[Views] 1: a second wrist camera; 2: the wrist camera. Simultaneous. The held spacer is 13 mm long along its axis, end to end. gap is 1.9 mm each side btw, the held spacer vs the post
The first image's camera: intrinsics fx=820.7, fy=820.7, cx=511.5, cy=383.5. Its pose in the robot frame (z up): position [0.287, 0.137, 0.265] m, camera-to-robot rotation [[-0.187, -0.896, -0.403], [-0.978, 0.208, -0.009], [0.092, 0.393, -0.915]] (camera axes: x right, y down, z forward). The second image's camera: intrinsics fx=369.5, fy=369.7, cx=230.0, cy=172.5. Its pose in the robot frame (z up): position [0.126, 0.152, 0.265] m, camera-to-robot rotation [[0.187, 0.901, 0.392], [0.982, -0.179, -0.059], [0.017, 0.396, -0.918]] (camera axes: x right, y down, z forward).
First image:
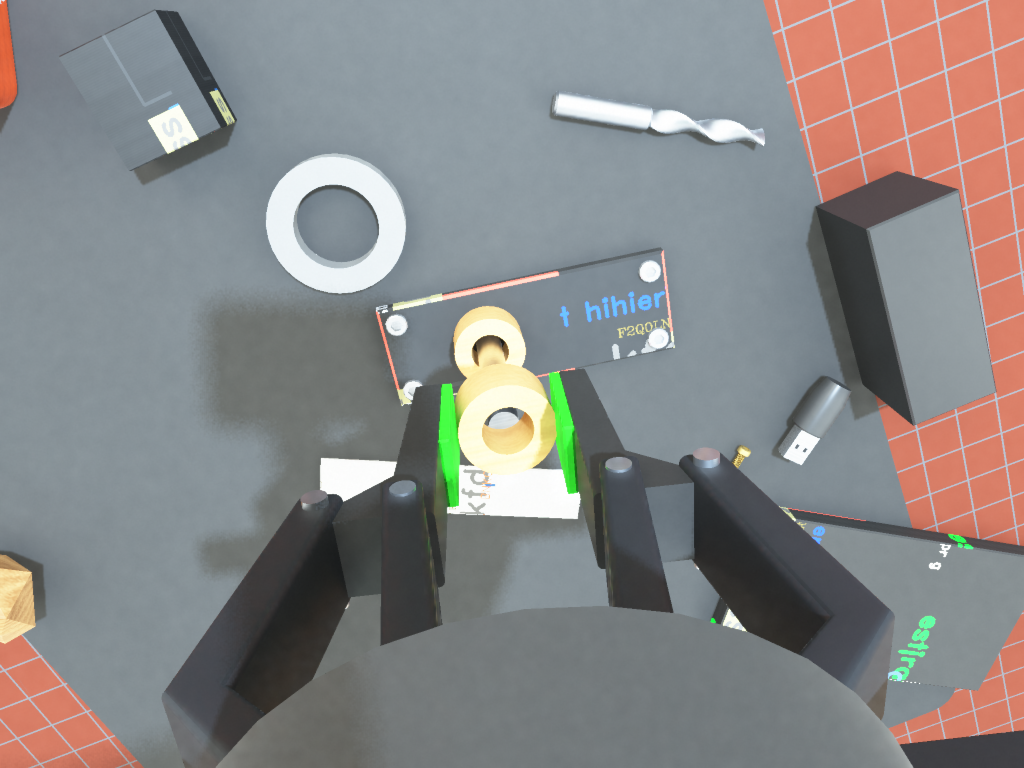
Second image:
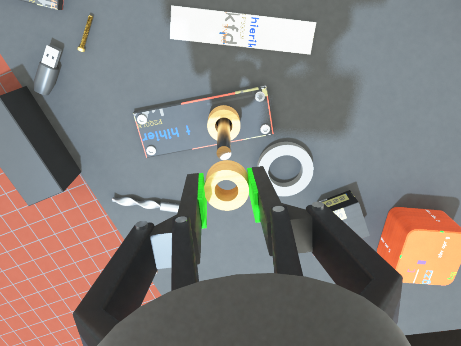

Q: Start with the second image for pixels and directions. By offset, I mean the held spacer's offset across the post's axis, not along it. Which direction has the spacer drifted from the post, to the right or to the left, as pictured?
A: It has drifted to the right.
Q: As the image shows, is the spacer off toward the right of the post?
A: Yes
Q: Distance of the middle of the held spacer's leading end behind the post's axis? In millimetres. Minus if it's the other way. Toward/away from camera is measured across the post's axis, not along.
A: +10.7
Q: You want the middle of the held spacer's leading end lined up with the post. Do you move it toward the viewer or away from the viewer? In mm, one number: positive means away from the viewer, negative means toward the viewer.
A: -10.7
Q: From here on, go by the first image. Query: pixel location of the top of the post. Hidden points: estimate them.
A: (504, 426)
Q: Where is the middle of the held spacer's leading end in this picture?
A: (500, 406)
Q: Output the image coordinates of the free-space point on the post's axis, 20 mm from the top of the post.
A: (511, 464)
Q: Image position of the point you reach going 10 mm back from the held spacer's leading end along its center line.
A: (506, 425)
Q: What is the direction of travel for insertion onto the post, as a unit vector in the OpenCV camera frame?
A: [-0.09, -0.39, 0.91]
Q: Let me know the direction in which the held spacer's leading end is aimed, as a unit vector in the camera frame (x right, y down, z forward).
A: [-0.14, -0.39, 0.91]
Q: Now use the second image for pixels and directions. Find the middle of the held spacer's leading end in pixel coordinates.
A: (227, 179)
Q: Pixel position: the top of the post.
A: (223, 153)
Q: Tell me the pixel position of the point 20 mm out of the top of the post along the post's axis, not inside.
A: (223, 167)
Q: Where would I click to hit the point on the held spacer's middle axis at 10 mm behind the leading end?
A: (226, 188)
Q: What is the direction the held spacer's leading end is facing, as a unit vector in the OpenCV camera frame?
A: [0.03, -0.40, 0.92]
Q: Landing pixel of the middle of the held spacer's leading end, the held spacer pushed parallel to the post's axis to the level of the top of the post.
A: (227, 171)
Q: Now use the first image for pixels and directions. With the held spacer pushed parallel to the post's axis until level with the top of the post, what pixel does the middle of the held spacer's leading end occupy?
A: (497, 387)
